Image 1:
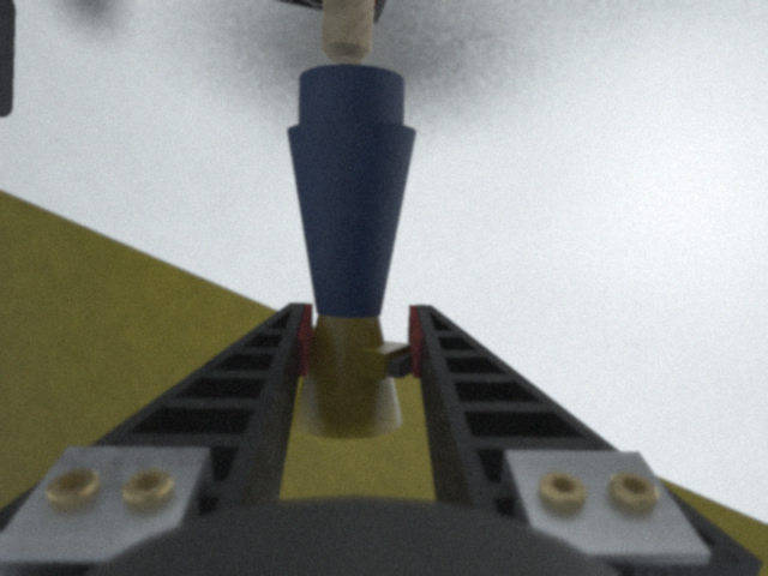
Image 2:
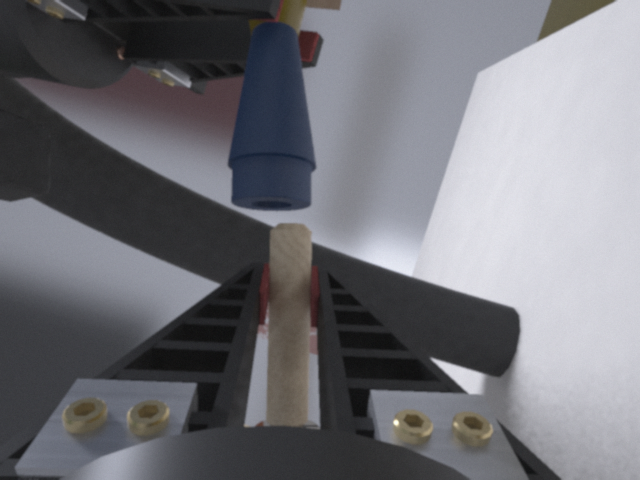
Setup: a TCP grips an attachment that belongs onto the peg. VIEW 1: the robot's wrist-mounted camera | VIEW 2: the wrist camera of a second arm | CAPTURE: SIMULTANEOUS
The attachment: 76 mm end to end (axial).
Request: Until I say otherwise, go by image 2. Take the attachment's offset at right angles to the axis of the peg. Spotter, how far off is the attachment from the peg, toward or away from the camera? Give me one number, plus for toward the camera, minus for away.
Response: -5.0 mm
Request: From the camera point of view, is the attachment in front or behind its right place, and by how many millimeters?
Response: Behind, 5.0 mm
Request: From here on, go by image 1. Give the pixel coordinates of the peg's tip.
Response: [345, 60]
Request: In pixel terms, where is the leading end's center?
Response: [352, 79]
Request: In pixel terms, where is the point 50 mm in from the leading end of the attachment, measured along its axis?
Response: [348, 307]
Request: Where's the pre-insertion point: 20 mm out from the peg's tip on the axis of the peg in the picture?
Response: [341, 149]
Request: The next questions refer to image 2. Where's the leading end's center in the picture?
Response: [271, 204]
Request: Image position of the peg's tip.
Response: [291, 224]
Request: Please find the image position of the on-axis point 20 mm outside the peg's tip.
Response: [292, 153]
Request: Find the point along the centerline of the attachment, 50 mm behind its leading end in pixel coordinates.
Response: [274, 39]
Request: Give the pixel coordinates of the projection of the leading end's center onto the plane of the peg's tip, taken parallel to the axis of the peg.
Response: [271, 225]
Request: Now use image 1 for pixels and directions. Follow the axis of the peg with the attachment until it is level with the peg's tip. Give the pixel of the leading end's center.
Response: [353, 50]
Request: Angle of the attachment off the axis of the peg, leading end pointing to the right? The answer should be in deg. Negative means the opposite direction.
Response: -2
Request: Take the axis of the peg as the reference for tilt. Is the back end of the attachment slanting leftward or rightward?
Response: It slants rightward.
